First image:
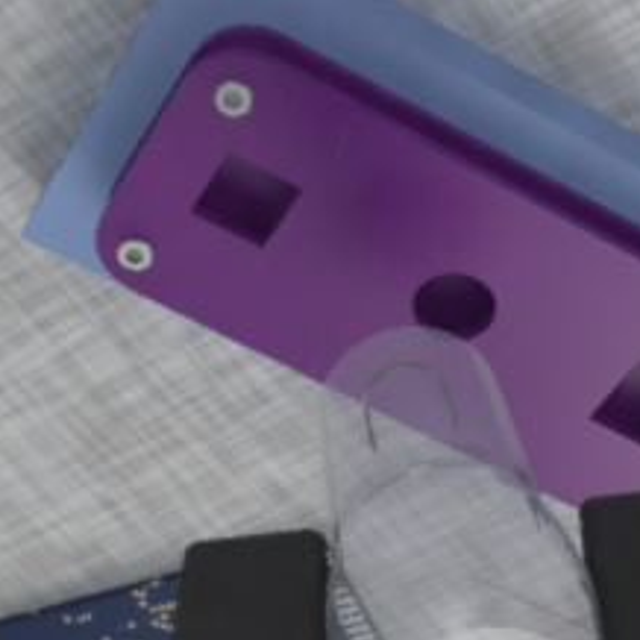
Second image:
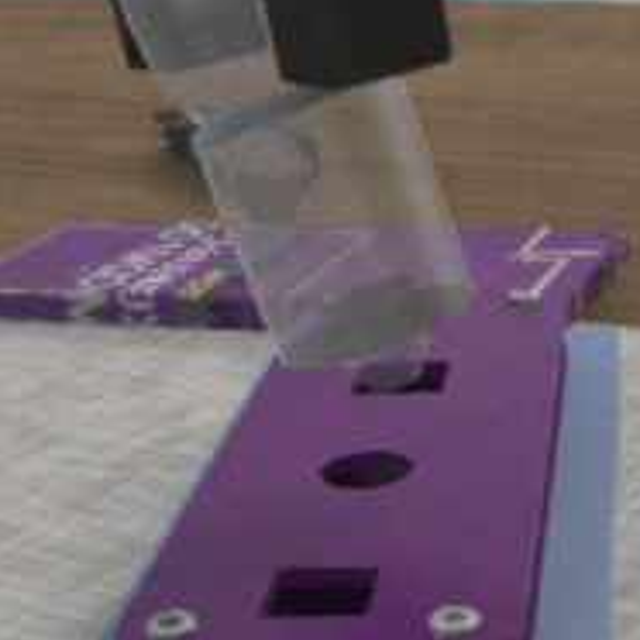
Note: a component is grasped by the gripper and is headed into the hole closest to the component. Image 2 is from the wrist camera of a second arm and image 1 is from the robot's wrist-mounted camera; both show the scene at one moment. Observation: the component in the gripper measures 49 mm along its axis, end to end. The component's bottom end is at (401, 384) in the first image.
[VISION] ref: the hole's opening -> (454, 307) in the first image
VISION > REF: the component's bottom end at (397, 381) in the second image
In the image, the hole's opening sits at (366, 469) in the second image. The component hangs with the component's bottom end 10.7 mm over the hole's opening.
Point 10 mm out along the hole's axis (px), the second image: (356, 375)
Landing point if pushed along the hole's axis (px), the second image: (407, 483)

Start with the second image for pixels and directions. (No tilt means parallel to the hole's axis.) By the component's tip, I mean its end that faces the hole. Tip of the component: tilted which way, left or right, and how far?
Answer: 14.7° to the right

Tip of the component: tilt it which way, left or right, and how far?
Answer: 14.7° to the left
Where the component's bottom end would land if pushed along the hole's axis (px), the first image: (404, 320)
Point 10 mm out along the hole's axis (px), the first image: (455, 367)
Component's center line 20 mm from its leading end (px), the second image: (322, 178)
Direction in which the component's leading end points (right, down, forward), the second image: [0.32, 0.84, 0.44]
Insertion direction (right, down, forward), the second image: [0.06, 0.86, 0.50]

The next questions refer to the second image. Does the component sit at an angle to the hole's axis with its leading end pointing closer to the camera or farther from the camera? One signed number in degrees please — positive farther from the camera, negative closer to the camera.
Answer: -3.8

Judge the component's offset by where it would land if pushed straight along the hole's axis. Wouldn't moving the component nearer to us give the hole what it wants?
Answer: No

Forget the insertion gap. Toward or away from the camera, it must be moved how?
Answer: Away from the camera
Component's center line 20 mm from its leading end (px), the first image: (429, 492)

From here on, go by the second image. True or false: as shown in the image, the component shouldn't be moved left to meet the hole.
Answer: False

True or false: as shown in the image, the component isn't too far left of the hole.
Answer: True
